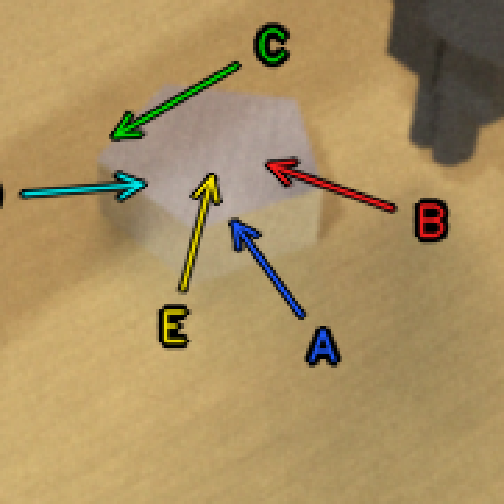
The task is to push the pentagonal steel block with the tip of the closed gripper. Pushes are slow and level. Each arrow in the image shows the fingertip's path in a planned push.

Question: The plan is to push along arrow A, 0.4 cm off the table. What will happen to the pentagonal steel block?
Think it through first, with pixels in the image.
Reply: The push goes from (301, 315) to (234, 223).
In the image, it goes mostly up.
The center of mass is at (213, 177). Projected to the push's height, it's at (213, 194).
The push's line passes through the center of mass.
Pushing up, through the center of mass, slides it with almost no turn.
Answer: It slides along with almost no turn.
